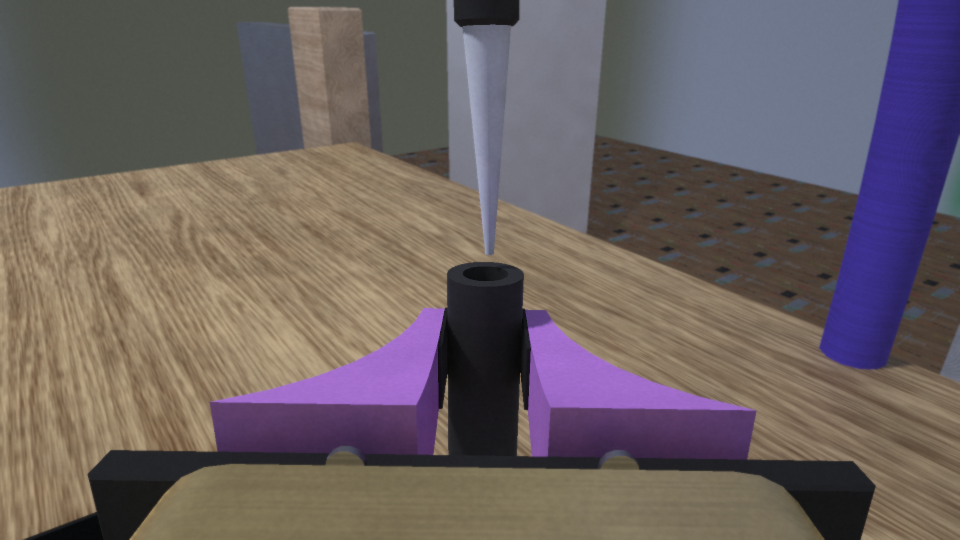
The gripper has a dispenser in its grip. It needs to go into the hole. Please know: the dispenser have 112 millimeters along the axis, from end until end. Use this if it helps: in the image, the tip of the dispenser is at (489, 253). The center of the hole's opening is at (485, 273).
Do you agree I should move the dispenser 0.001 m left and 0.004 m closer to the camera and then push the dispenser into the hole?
Yes. It's already straight, so go ahead.
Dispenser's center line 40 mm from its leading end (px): (487, 51)
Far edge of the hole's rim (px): (485, 266)
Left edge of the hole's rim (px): (462, 273)
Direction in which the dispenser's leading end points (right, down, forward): [0.01, 0.94, 0.34]
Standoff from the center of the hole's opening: 0.003 m
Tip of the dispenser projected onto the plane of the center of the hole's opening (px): (489, 267)
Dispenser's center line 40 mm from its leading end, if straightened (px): (493, 51)
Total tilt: 2 deg
